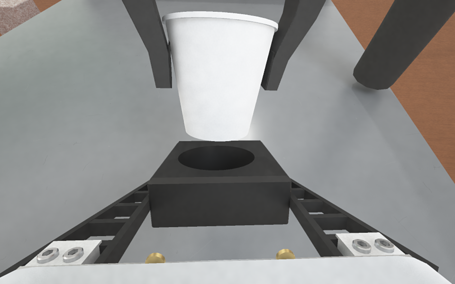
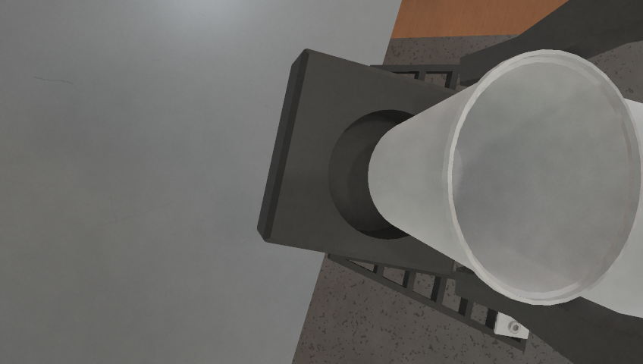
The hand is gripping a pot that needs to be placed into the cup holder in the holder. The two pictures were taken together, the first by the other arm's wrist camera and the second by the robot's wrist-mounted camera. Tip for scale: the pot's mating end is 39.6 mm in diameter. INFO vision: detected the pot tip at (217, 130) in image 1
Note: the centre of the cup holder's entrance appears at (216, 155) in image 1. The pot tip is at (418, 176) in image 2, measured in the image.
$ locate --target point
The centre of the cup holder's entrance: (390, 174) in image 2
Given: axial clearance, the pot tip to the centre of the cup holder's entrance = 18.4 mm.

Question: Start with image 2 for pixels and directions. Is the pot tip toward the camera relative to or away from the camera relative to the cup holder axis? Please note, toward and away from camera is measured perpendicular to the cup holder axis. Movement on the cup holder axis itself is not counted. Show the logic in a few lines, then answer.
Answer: Image 2: tip at (418, 176), cup holder at (390, 174)
Image 1: tip at (217, 130), cup holder at (216, 155)
Let g be the gap along the axis, d the offset away from image 2's camera, and s the offset downward in image 2
s ≈ -0.2 mm
In image 2 it looks 9.6 mm out along the axis: 0.37 g + 0.93 d = 9.6
In image 1 it looks 16.5 mm out along the axis: 0.95 g - 0.31 d - 0.04 s = 16.5
Solving: g = 18.3 mm, d = 3.0 mm
Final answer: Away
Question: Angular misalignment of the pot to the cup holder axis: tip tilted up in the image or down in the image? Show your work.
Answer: Tip at (418, 176)
50 mm back along its center line: (523, 177)
If it were straight, that would be at (502, 182)
The difference has a component of 5.9 px up in the image
At about 3.94 px/mm, that's 5.9 / 3.94 = 1.5 mm
Its tail end leans asin(1.5 / 50) = 2° that way, so its tip points down in the image
Final answer: Down
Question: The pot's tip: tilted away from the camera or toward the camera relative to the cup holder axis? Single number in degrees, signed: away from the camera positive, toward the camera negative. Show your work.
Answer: If it were straight, the pot would be seen about 25° from end-on
It's seen about 32° from end-on
Its tail end leans 32 - 25 = 7° away from the camera, so its tip points toward the camera
Final answer: -7
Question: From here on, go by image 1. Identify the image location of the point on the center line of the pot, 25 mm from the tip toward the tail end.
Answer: (218, 90)
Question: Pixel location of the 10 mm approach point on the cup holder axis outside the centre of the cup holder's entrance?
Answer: (216, 141)
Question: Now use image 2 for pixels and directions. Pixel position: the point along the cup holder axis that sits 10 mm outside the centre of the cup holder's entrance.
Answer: (400, 175)
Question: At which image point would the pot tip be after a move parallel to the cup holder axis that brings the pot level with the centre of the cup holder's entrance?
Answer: (398, 174)
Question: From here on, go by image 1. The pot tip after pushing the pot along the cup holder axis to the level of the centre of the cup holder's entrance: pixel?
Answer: (217, 157)
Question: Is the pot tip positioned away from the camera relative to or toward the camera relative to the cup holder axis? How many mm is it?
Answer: 3.0 mm toward
